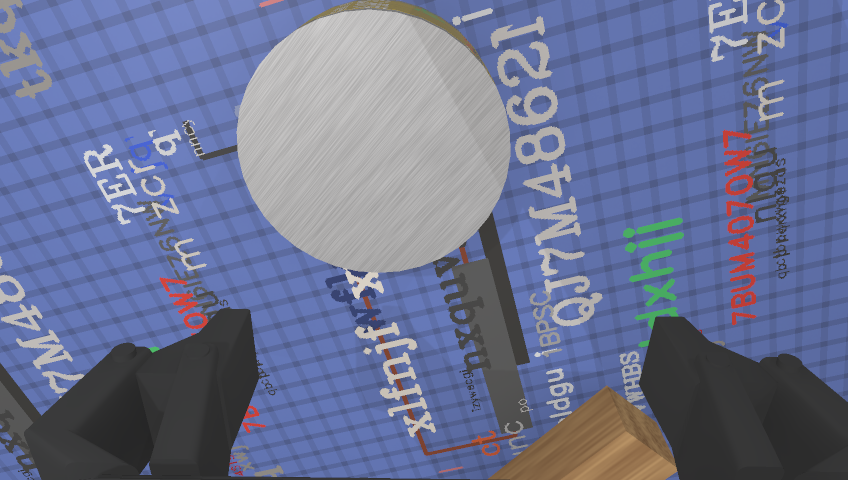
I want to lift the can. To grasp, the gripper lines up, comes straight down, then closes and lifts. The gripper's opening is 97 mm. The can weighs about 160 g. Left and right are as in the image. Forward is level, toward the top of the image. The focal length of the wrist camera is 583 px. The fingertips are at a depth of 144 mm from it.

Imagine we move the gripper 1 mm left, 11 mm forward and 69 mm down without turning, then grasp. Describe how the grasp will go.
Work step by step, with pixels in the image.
Open fingertips: (298, 194) and (579, 200)
Their height above the table: 24 mm
Way in: a finger hits the can at (289, 178).
Answer: A finger hits the can on the way in.

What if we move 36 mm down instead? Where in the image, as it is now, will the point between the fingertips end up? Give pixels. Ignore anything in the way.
(446, 274)

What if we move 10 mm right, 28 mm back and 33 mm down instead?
(475, 354)

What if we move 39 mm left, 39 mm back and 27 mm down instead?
(321, 396)

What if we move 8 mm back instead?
(451, 374)

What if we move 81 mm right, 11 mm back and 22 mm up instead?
(821, 450)

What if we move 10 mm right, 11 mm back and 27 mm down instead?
(479, 323)

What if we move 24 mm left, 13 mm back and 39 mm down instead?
(368, 305)

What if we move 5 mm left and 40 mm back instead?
(429, 462)
